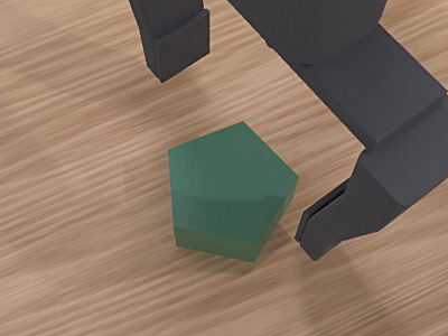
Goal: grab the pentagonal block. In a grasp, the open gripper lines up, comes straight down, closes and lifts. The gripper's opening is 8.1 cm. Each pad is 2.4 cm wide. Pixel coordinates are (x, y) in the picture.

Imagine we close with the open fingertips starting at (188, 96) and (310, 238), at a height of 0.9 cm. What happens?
It's held firmly, and lifts cleanly.
